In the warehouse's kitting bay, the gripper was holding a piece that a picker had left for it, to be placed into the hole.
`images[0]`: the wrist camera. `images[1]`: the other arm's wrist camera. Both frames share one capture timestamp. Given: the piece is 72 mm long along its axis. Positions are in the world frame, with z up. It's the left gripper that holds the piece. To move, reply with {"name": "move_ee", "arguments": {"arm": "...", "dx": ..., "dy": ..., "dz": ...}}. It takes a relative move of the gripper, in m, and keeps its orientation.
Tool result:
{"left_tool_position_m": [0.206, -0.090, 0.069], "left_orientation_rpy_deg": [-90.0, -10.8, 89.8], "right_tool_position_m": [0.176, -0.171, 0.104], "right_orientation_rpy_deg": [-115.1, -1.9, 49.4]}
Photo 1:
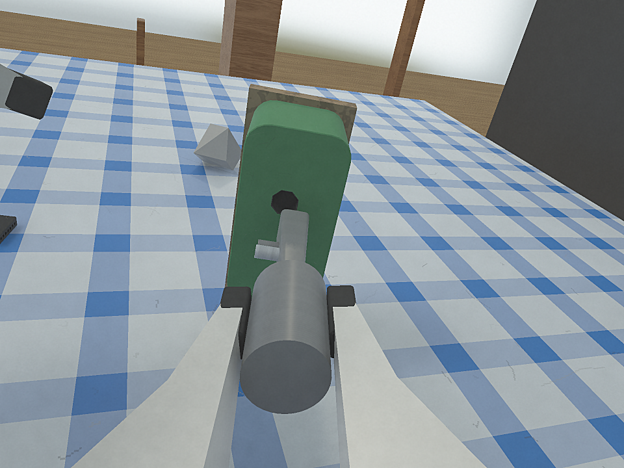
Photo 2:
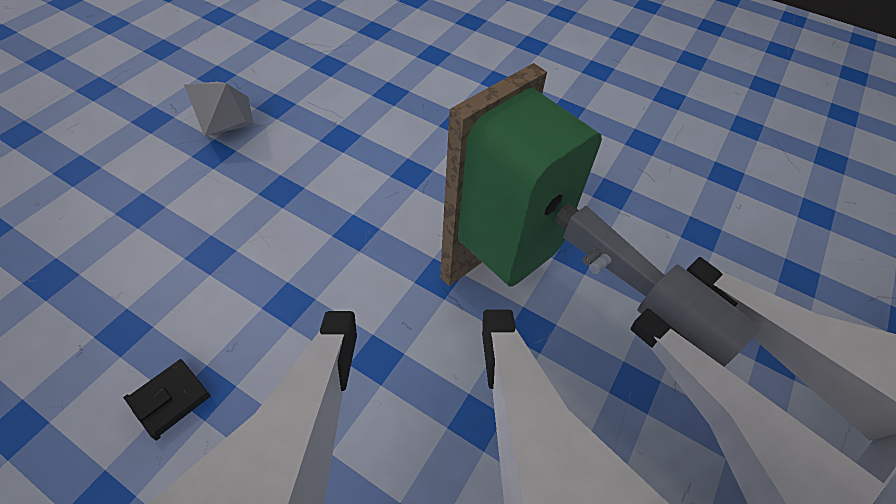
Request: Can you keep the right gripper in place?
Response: {"name": "move_ee", "arguments": {"arm": "right", "dx": 0.000, "dy": 0.000, "dz": 0.000}}
